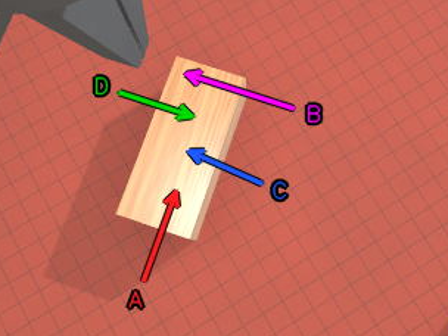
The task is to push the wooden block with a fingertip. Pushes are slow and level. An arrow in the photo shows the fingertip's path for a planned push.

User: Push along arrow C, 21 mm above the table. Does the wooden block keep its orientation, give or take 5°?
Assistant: Yes

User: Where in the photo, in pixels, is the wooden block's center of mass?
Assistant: (186, 150)

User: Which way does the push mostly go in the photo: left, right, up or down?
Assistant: left
